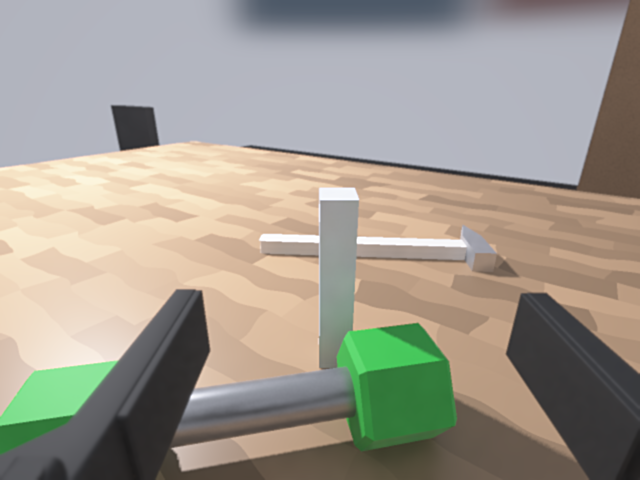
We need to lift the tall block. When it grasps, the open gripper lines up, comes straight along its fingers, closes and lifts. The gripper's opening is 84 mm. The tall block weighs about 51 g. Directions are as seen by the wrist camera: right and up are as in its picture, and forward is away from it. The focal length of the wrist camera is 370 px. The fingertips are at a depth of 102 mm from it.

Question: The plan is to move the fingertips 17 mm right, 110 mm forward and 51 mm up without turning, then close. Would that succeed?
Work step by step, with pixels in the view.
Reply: Open fingertips: (294, 190) and (441, 191)
Their height above the table: 113 mm
Way in: clear.
The fingers overlap it by 19 mm from their tips.
Width at the pads: 22 mm
Once gripped, the pads press on it about 5° from head-on.
Weight: about 51 g
Center of mass: (335, 282)
The pads can hold that.
Answer: Yes.

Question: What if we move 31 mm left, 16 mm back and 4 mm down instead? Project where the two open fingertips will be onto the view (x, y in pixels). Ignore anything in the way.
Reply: (56, 351) and (415, 355)

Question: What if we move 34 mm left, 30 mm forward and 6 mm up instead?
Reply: (137, 287) and (372, 289)
